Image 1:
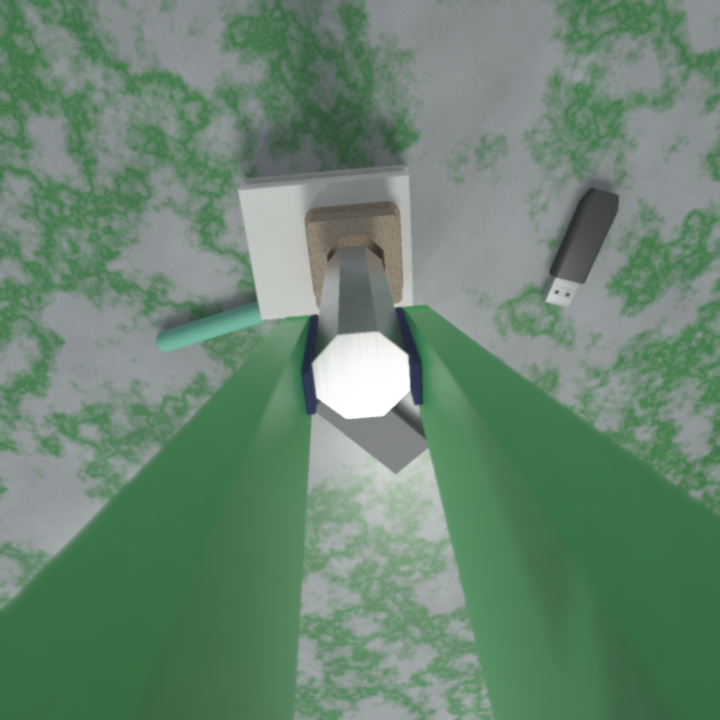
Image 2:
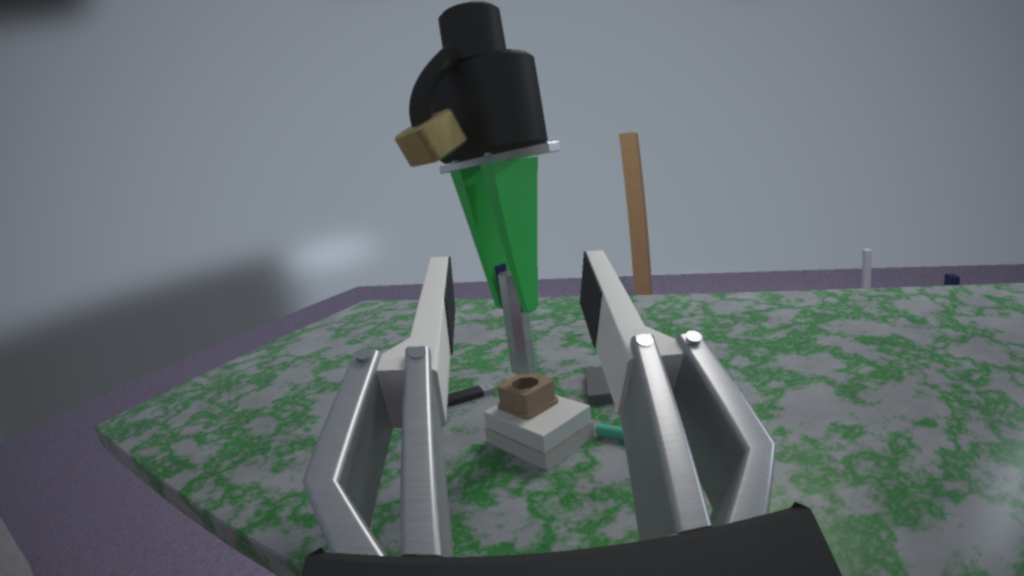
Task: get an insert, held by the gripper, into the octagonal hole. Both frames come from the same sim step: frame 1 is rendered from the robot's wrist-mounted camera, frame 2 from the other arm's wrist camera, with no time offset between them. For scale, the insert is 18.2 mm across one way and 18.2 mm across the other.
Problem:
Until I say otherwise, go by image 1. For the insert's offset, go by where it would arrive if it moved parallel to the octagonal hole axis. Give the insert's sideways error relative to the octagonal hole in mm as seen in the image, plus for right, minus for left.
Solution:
-0.8 mm

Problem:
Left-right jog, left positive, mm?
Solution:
-0.8 mm

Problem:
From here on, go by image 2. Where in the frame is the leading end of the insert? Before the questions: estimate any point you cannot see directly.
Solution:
[524, 369]

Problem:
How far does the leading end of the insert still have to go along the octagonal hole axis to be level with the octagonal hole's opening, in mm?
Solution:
11.5 mm

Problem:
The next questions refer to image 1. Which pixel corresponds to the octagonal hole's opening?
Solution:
[356, 264]

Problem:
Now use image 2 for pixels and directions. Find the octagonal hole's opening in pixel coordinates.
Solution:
[525, 383]

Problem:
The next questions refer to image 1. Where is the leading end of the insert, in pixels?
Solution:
[354, 273]

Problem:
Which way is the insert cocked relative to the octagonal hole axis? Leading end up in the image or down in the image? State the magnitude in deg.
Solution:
0°

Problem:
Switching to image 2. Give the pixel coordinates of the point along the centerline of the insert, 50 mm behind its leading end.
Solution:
[515, 304]

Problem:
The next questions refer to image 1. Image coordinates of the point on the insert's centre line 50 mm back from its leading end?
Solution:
[358, 331]

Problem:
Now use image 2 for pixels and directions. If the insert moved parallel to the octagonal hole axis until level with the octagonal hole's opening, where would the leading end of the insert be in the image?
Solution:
[525, 383]

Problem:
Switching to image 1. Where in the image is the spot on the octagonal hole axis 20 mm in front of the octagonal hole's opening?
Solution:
[357, 280]

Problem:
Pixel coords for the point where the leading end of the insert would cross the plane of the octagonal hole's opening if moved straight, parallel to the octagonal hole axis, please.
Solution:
[354, 264]

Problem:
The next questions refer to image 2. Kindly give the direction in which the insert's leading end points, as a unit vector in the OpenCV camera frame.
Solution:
[0.13, 0.97, 0.22]
